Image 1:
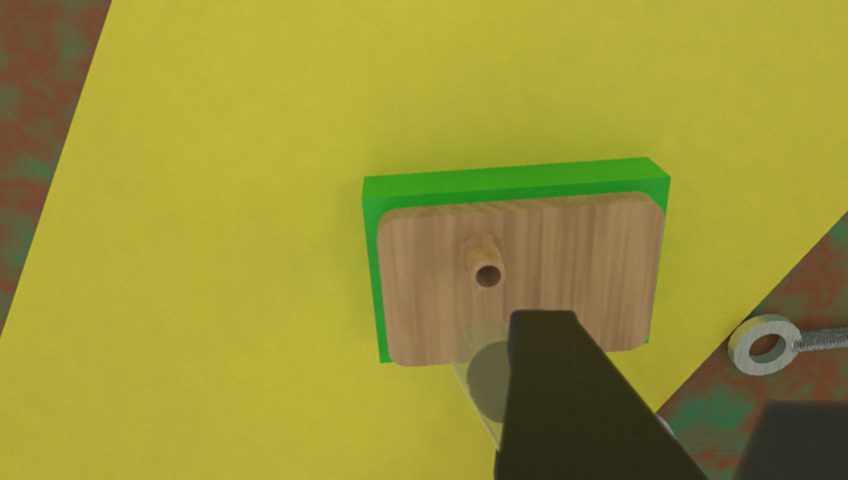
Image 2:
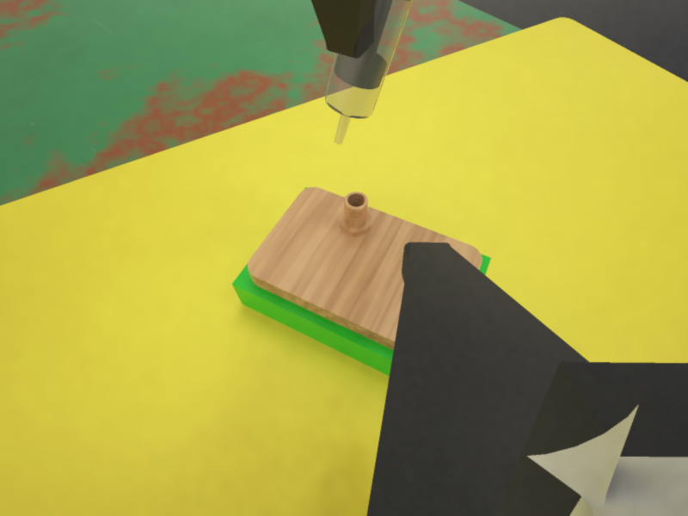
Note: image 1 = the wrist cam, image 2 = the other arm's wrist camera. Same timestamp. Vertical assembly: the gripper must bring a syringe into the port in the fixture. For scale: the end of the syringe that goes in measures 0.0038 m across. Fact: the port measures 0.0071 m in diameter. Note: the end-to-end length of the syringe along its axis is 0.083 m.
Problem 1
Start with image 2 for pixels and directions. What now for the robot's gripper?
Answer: Tilt the syringe's rear end 15° to the left and 8° toward the viewer, pivoting on its tip. Shift the syringe 7 mm to the right and 4 mm toward the viewer. Then push it straight in.
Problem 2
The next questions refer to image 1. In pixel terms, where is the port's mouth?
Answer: [488, 276]
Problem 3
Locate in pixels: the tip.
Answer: [469, 332]
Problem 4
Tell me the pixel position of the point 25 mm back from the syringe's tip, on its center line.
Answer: [504, 378]
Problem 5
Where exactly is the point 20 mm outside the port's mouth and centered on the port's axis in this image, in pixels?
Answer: [499, 317]
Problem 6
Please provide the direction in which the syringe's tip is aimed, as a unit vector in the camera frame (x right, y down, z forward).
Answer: [-0.20, -0.21, 0.96]
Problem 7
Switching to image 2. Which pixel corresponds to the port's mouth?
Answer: [356, 200]
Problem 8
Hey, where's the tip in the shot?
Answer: [338, 142]
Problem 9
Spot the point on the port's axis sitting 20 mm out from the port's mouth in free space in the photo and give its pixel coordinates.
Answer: [358, 162]
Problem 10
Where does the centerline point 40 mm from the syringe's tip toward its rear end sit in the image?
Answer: [374, 17]
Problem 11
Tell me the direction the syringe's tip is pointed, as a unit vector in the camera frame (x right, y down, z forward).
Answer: [-0.26, 0.63, 0.73]
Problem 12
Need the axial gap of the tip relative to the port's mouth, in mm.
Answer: 26 mm
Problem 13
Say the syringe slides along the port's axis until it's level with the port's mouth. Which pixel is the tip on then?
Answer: [338, 192]
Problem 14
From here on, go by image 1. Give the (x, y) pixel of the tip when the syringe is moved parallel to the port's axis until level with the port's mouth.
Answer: [459, 277]
